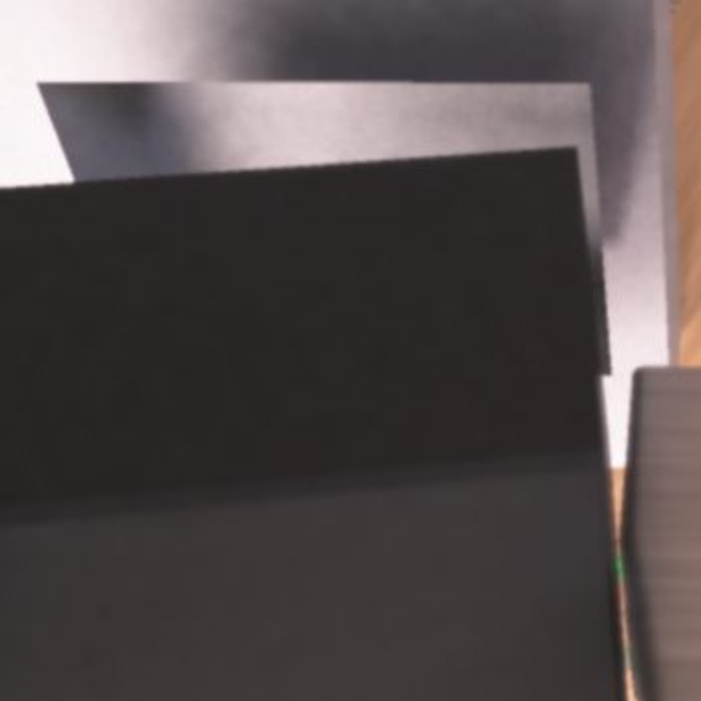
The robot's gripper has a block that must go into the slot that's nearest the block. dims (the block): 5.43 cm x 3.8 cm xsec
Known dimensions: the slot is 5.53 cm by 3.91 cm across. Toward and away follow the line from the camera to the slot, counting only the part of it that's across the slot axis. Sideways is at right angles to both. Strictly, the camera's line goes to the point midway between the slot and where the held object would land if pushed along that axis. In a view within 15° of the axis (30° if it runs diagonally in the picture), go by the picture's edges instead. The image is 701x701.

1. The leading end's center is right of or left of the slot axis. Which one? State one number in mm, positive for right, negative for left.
0

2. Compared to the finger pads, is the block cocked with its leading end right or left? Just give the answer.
Left

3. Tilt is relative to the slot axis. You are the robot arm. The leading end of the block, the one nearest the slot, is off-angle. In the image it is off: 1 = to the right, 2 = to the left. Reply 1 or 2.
2

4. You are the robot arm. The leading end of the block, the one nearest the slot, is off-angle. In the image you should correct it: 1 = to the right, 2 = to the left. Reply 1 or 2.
1

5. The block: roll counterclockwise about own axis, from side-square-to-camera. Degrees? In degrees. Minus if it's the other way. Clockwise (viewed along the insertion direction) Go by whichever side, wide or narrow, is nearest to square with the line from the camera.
17

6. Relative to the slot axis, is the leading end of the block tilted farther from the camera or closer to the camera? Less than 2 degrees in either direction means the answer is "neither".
Farther

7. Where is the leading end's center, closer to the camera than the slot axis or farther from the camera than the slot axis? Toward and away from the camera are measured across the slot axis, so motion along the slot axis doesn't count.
Closer

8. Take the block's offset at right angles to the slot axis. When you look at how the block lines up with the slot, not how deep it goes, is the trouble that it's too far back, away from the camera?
No

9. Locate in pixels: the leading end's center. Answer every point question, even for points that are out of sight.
(316, 324)

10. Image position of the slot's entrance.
(348, 241)

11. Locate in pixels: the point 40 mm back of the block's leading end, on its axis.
(266, 654)

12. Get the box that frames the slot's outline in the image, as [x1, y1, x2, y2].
[34, 81, 612, 376]

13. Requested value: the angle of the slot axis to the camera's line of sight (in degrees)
40 degrees

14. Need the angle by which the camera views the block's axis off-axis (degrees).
40 degrees

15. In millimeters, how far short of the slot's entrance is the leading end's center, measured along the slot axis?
15 mm

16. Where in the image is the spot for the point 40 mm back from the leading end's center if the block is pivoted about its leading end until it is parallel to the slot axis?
(183, 662)

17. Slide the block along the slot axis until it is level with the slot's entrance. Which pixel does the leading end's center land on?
(351, 233)
